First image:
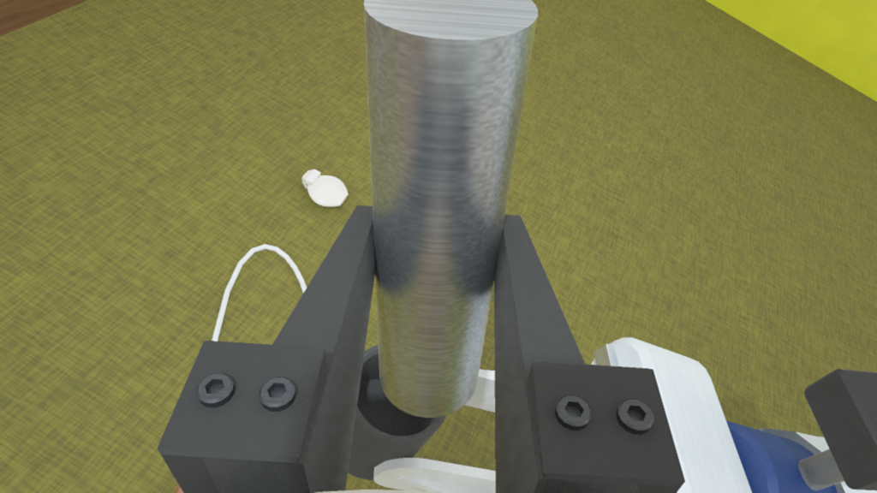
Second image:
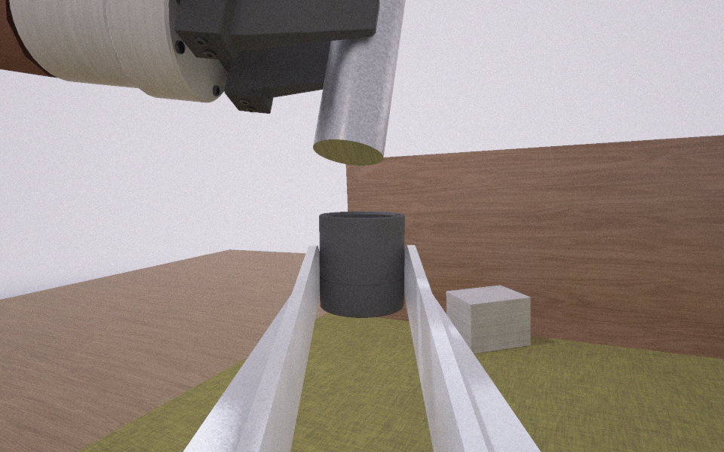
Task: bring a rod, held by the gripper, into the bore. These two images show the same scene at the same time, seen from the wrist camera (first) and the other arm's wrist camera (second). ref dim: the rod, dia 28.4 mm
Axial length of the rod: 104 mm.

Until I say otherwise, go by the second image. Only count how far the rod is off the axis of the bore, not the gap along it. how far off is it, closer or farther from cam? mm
closer, 1.7 mm

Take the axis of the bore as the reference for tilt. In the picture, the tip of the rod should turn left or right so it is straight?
right

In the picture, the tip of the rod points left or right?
left

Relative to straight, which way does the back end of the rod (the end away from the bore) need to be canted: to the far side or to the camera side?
Camera side

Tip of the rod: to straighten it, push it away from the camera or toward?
Away

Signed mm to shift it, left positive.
-5.5 mm
